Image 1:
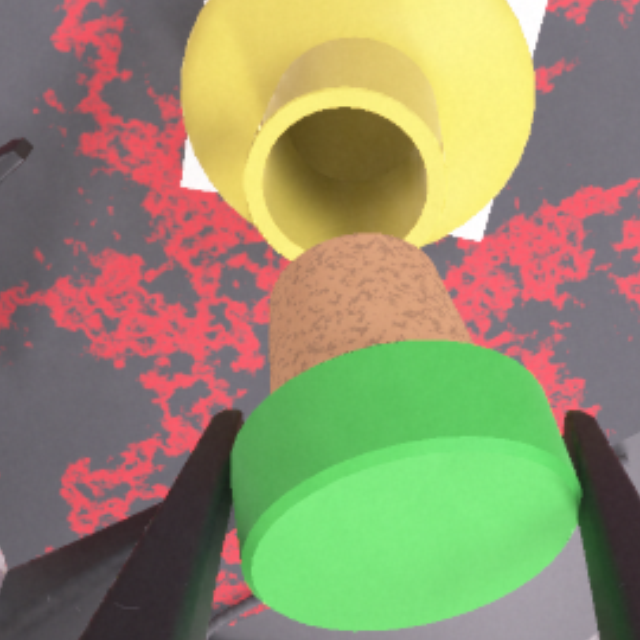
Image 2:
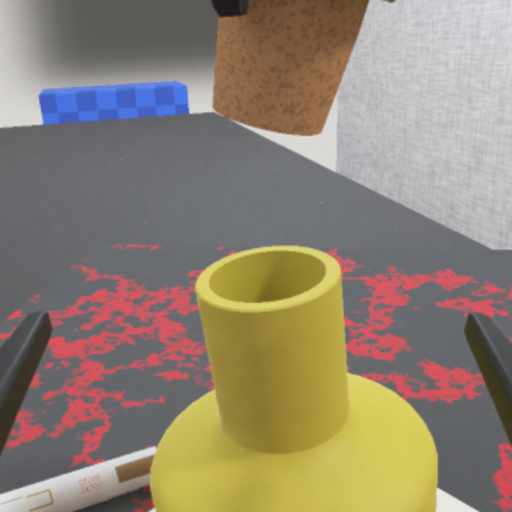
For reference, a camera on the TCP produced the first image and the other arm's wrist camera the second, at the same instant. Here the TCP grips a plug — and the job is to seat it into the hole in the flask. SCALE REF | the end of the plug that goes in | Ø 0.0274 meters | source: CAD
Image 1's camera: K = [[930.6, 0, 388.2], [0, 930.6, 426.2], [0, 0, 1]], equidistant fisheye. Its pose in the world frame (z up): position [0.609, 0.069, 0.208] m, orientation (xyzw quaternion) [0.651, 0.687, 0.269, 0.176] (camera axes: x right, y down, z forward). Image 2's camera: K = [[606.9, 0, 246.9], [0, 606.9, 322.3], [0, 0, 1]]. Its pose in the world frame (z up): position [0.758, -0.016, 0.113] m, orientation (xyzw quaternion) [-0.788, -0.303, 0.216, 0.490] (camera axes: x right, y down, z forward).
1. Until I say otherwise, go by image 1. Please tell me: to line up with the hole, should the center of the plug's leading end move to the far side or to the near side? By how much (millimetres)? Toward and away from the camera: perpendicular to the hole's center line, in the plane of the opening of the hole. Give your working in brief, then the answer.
Image 1: leading end at (355, 299), hole at (344, 186)
Image 2: leading end at (267, 118), hole at (267, 274)
Let g be the gap along the axis, d the offset away from image 1's camera, and s the offset to the right in image 1
s ≈ 3.3 mm
In image 1 it looks 15.1 mm out along the axis: 0.36 g + 0.93 d - 0.03 s = 15.1
In image 2 it looks 32.2 mm out along the axis: 0.91 g - 0.31 d + 0.29 s = 32.2
Solving: g = 35.3 mm, d = 2.7 mm
Answer: near side, 2.7 mm
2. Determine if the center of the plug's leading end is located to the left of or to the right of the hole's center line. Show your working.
Leading end at (355, 299), hole at (344, 186)
Gap along the axis ≈ 35.4 mm
Pushed straight in, it lands at (362, 202)
Its miss has a component of 19.7 px right
Scale that way ≈ 5.94 px/mm
Offset = 19.7 / 5.94 = 3.3 mm
Answer: right
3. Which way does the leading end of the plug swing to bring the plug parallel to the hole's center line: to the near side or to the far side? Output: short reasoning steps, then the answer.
Leading end at (355, 299)
30 mm back along its center line: (398, 478)
If it were straight, that would be at (345, 429)
The difference has a component of 52.6 px to the far side
At about 7.1 px/mm, that's 52.6 / 7.1 = 7.4 mm
Its tail end leans asin(7.4 / 30) = 14° that way, so its leading end points to the near side
Answer: far side
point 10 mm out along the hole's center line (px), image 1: (341, 208)
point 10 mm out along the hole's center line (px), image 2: (261, 235)
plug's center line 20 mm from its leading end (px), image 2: (290, 12)
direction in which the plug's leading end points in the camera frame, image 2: [-0.21, 0.84, 0.50]
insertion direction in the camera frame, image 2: [0.13, 0.86, 0.49]
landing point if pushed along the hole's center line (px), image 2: (284, 271)
